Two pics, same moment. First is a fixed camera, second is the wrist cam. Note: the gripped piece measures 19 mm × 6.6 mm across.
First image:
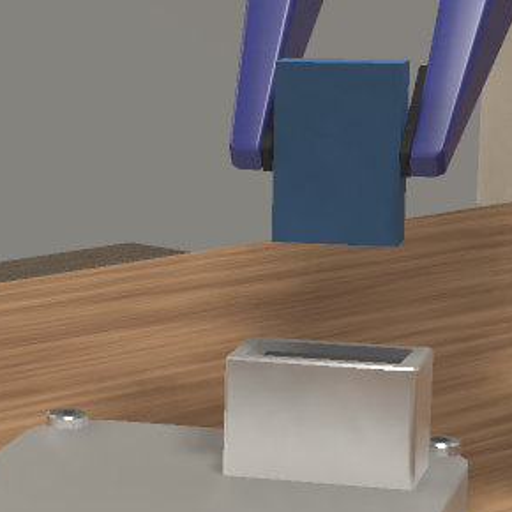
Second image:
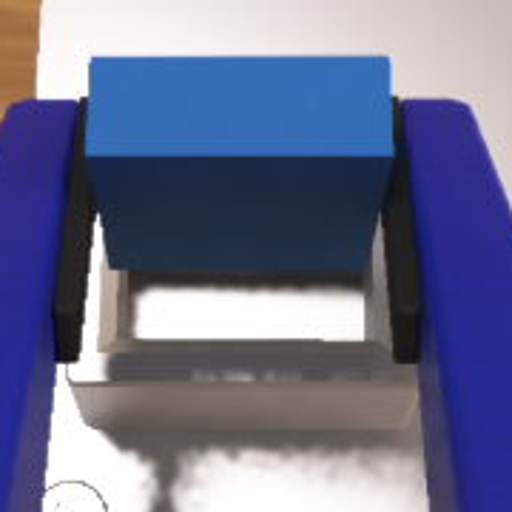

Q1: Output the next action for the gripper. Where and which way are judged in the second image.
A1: It's lined up and straight, so guide it straight in.
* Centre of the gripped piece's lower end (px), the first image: [337, 241]
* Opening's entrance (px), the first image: [330, 351]
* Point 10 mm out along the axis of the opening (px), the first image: [332, 287]
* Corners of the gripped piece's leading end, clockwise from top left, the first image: [271, 241], [280, 235], [404, 240], [397, 247]
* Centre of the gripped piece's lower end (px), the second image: [238, 226]
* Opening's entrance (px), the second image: [245, 280]
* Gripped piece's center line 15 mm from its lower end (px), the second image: [238, 165]
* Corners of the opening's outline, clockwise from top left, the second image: [118, 227], [372, 228], [375, 335], [114, 335]
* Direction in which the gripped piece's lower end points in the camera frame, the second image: [-0.01, 0.48, 0.87]
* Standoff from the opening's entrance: 17 mm
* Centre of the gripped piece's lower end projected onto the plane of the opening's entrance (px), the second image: [239, 284]
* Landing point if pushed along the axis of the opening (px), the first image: [334, 351]
